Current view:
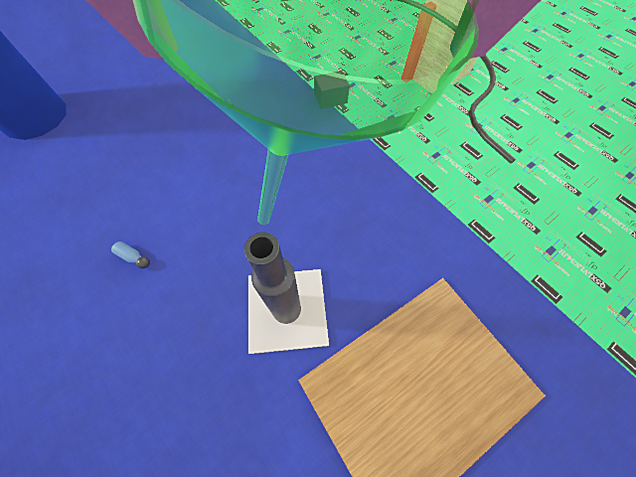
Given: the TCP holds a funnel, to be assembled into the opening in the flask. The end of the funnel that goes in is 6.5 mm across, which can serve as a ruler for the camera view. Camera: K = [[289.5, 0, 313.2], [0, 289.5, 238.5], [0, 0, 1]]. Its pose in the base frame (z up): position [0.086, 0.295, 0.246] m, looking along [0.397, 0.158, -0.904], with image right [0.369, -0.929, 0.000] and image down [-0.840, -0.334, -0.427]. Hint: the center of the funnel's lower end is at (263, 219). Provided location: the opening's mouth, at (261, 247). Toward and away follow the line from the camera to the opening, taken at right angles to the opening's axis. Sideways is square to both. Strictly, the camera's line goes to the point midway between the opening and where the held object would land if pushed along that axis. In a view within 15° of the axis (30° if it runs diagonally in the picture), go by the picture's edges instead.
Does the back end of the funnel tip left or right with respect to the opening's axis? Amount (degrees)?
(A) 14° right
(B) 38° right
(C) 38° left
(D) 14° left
A
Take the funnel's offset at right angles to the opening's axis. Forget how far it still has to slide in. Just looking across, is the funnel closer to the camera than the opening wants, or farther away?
farther away
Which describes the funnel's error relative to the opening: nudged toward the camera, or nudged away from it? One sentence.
It's nudged away from the camera.
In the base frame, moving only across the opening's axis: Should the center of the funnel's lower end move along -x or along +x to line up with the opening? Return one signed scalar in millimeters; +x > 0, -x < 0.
-11.4
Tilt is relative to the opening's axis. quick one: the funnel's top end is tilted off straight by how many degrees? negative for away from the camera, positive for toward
+6°
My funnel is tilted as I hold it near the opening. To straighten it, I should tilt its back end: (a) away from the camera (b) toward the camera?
a
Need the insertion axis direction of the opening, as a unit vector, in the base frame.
[0.00, 0.00, -1.00]
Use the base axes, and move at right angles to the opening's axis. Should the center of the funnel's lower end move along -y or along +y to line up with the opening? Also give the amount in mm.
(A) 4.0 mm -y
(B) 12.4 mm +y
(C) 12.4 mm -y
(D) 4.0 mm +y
A
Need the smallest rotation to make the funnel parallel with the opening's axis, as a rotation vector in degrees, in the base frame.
[-14, -5, 0]
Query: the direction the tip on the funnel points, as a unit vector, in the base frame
[-0.09, 0.24, -0.97]
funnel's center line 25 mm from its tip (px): (270, 187)
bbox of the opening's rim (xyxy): [249, 236, 273, 258]
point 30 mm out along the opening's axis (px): (247, 212)
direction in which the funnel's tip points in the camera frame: [-0.25, 0.41, 0.87]
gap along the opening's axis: 2.9 mm
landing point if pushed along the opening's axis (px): (264, 222)
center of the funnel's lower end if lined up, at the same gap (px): (260, 244)
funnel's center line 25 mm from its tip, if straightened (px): (252, 186)
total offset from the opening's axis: 12.1 mm
